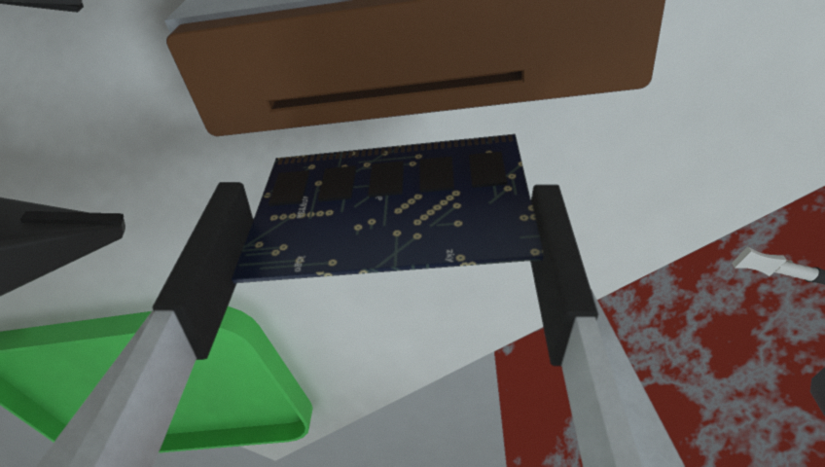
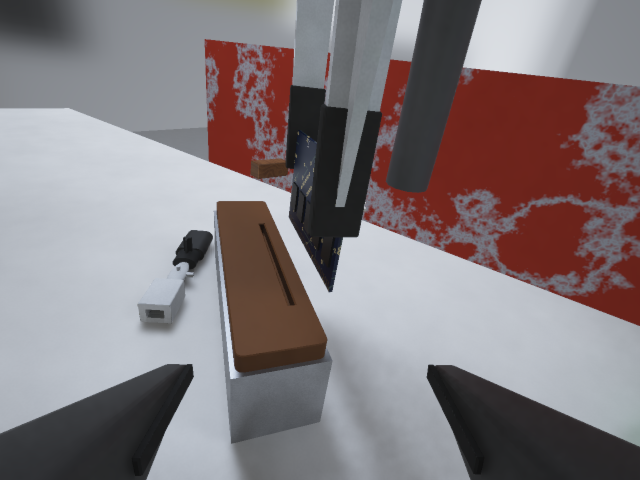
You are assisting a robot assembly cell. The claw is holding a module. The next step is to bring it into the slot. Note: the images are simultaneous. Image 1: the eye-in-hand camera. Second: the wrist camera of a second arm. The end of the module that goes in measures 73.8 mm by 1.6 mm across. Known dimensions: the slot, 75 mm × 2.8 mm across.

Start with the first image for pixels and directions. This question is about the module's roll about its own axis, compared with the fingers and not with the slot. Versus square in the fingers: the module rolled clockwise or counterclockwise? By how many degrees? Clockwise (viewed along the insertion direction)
Counterclockwise, 6.6 deg
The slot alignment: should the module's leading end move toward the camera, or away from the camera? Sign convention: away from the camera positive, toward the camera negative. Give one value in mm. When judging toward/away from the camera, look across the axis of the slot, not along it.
-15.9
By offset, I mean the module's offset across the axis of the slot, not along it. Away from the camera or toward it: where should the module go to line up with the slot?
Toward it
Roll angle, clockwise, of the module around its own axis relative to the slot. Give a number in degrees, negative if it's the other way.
0.6
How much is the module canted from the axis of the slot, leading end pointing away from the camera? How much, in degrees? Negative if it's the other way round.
-1.0
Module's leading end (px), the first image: [393, 147]
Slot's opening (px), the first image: [392, 91]
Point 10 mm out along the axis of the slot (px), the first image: [390, 108]
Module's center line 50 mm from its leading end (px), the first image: [383, 268]
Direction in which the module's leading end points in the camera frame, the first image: [0.02, -0.68, 0.73]
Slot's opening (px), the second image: [273, 256]
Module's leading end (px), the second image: [306, 248]
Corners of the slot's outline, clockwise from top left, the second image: [259, 224], [264, 223], [294, 303], [288, 304]
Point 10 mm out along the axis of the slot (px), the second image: [275, 238]
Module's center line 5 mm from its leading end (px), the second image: [307, 239]
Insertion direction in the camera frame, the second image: [-0.13, 0.88, 0.46]
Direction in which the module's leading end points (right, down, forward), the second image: [-0.14, 0.88, 0.45]
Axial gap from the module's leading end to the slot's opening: 5.1 mm
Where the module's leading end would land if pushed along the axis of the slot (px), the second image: [305, 256]
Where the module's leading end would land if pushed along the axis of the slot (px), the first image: [394, 138]
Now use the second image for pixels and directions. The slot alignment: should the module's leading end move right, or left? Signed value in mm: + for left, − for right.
15.8
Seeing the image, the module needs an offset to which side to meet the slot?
The left
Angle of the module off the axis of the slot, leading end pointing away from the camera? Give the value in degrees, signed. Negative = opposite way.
-0.7
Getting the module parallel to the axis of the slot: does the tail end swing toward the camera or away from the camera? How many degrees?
Toward, 0.7 deg
